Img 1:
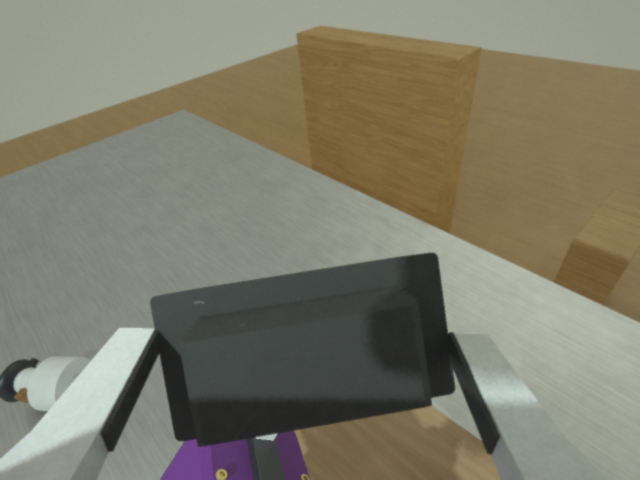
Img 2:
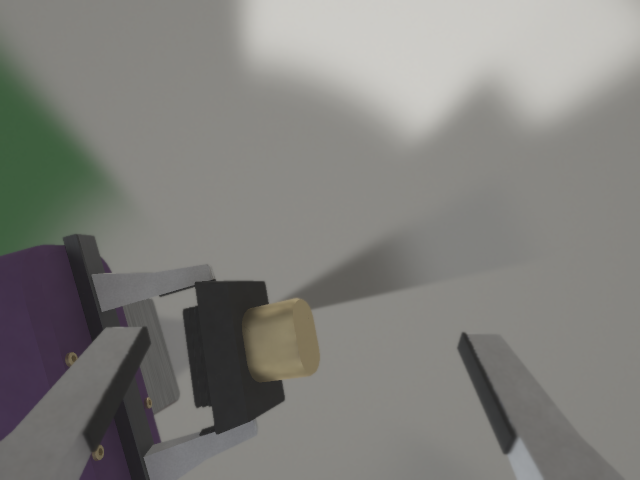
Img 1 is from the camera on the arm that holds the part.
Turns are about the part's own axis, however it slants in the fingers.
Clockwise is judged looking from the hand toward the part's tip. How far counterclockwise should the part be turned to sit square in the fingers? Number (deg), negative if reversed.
-10
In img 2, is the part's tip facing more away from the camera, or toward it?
Toward
